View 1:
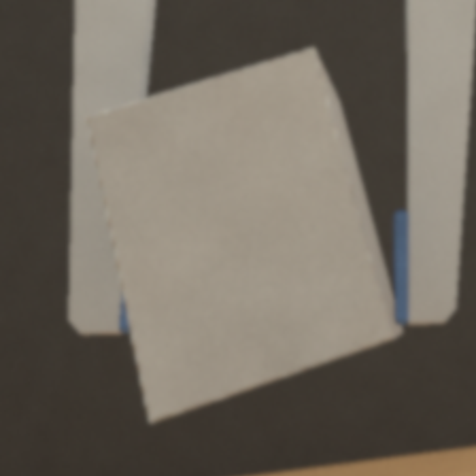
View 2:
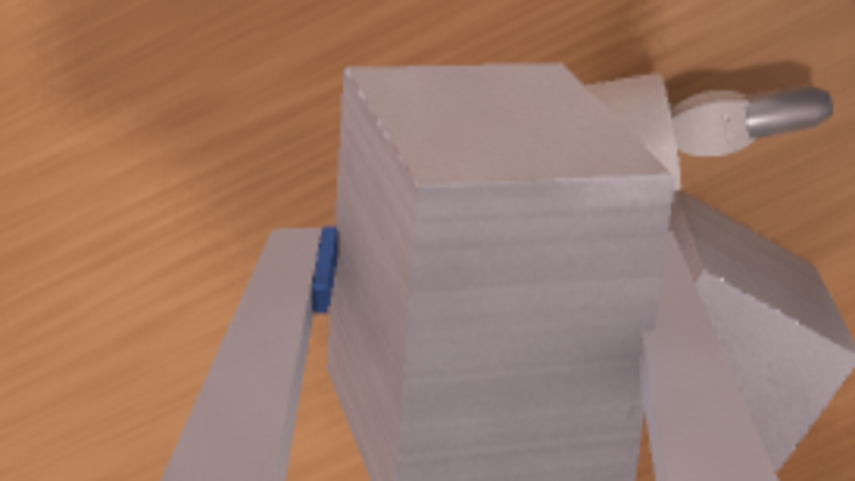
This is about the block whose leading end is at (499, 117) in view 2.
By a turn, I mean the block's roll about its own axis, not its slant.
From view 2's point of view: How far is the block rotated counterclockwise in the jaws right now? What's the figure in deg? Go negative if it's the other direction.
17

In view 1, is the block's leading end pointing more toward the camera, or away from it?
Toward

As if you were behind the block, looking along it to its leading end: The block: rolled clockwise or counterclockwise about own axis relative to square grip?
Clockwise

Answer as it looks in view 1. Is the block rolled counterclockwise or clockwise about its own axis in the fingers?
Counterclockwise

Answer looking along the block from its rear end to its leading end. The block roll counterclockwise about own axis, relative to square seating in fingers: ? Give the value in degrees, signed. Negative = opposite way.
-17
